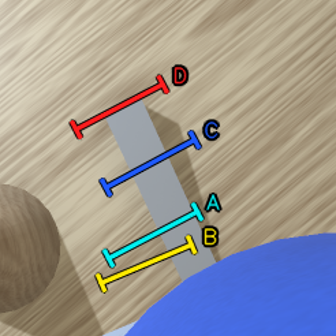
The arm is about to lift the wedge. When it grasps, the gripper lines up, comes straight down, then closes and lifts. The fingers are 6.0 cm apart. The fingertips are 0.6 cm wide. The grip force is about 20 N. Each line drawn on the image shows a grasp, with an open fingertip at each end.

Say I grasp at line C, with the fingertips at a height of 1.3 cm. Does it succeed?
Yes.
